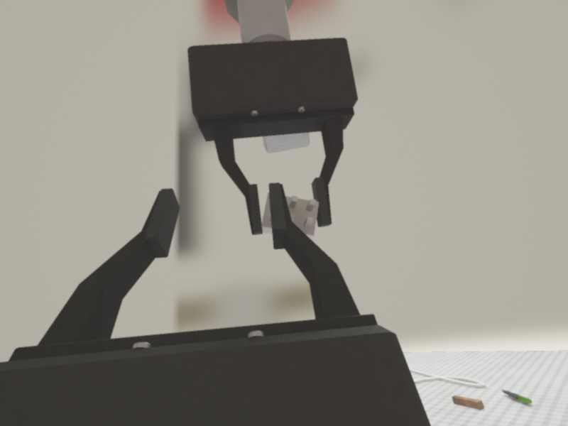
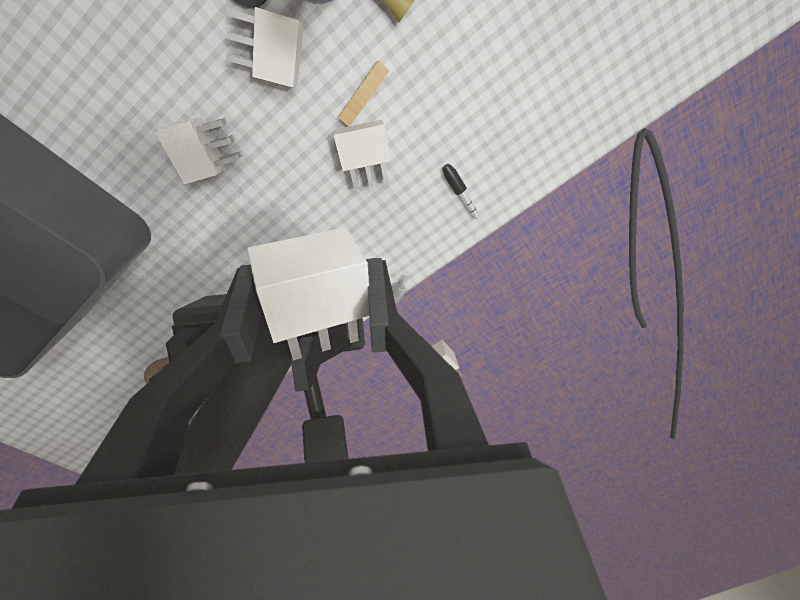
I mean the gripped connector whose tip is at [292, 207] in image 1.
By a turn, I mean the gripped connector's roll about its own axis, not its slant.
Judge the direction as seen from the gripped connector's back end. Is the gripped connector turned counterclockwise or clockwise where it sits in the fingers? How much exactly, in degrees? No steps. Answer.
Counterclockwise, 17°

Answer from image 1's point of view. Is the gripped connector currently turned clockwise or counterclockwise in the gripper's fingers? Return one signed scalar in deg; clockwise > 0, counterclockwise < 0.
+17

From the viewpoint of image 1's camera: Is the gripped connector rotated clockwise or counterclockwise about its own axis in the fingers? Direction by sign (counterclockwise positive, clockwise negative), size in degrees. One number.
-17
